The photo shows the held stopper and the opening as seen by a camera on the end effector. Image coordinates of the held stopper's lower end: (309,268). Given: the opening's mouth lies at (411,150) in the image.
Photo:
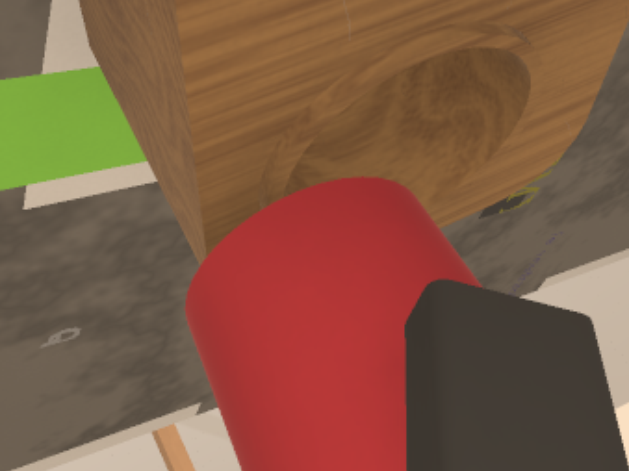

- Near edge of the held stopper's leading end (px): (262,209)
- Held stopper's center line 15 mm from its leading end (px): (369,379)
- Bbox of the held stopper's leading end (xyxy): [186, 176, 422, 350]
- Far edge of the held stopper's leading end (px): (347,316)
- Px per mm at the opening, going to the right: 9.2
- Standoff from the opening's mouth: 3.1 mm
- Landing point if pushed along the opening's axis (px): (296,246)
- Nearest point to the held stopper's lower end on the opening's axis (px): (425,171)
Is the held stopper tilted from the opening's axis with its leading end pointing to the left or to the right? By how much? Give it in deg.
0°
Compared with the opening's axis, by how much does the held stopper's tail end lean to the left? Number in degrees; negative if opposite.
0
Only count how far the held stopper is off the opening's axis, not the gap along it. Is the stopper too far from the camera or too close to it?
Too far from the camera, by 5.2 mm.
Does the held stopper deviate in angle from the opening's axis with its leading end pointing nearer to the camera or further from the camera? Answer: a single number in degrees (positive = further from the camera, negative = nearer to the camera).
7
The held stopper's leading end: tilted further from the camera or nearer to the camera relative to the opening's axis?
Further
